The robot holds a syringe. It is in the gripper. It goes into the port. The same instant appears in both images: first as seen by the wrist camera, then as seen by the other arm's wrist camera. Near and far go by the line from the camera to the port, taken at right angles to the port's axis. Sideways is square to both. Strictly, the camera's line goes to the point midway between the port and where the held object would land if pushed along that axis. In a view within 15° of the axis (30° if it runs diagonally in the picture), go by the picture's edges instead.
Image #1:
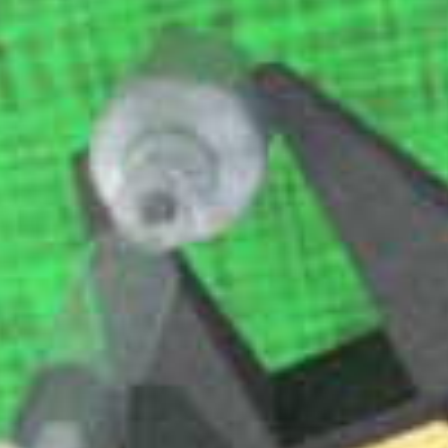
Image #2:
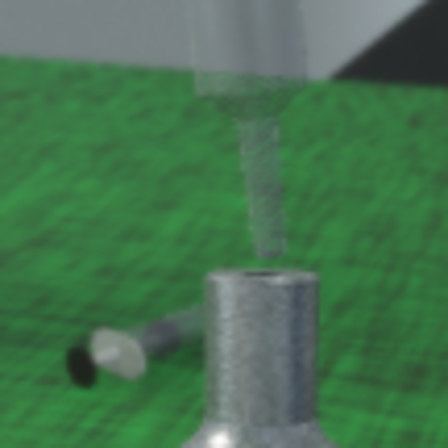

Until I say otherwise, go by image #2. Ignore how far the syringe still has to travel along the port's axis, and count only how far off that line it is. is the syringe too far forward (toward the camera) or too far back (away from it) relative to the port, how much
too far back, 1 mm

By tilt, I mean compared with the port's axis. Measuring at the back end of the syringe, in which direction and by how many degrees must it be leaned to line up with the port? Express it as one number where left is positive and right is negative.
-6.7°

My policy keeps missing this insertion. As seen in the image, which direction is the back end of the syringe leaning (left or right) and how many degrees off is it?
Left, 6.7 degrees

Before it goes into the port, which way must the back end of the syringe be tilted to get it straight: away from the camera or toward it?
The back end must be tilted 6.3° away from the camera.
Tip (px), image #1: (156, 203)
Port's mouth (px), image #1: (156, 208)
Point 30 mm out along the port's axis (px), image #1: (122, 291)
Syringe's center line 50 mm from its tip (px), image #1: (67, 422)
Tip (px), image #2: (270, 253)
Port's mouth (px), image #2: (262, 273)
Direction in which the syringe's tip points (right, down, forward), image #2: [0.11, 0.95, 0.28]
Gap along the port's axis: 2 mm
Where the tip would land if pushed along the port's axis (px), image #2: (270, 272)
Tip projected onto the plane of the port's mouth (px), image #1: (158, 198)

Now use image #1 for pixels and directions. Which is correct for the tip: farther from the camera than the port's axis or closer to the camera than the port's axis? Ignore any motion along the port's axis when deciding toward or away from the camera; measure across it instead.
Closer

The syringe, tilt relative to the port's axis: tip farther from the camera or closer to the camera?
Closer

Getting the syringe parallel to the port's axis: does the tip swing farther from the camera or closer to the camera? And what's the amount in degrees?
Farther, 9.1 deg
